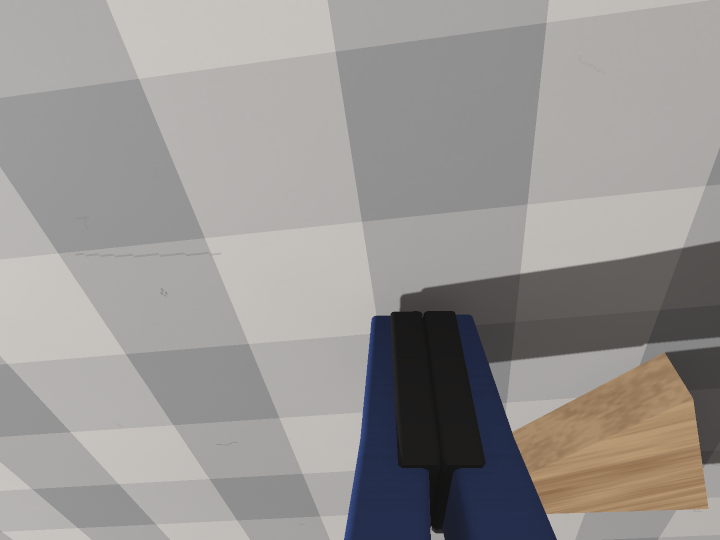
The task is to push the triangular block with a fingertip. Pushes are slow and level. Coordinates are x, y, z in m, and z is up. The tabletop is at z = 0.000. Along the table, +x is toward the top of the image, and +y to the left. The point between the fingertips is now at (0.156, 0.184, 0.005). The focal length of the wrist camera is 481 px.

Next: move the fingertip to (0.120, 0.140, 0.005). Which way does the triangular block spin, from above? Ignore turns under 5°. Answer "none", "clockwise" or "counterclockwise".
none

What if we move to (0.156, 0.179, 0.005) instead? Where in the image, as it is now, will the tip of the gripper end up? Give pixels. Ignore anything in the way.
(442, 351)

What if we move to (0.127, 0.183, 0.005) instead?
(417, 429)

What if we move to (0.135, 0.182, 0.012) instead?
(425, 438)
